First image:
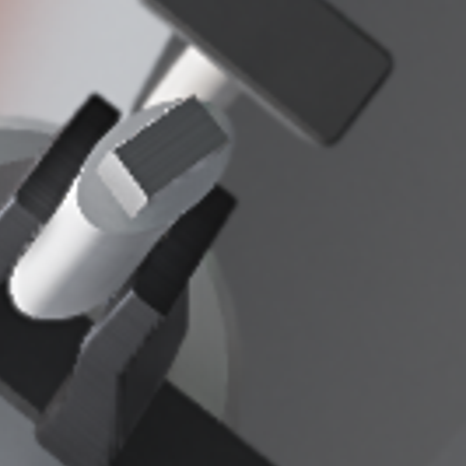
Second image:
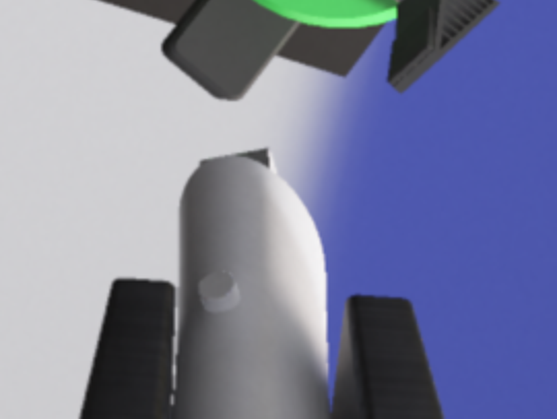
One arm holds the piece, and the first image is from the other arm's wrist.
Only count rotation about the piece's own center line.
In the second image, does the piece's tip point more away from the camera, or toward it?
away
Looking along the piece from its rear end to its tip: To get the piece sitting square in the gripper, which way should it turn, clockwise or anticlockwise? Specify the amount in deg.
clockwise, 17.4 deg
